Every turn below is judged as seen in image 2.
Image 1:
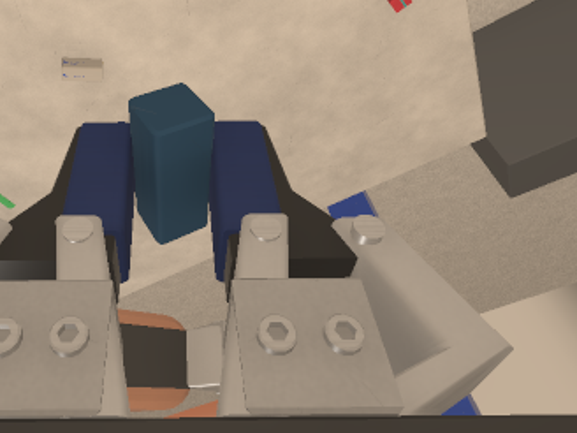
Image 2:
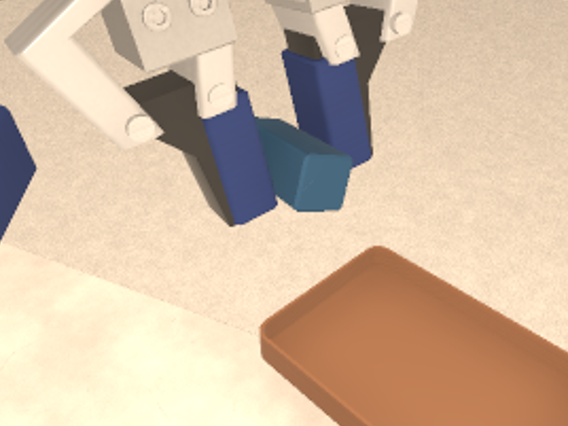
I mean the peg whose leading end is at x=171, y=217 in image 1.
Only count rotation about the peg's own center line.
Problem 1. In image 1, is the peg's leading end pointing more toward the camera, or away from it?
Away
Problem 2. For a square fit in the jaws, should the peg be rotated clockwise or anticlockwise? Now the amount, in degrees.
28° anticlockwise
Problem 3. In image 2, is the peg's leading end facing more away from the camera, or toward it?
Toward
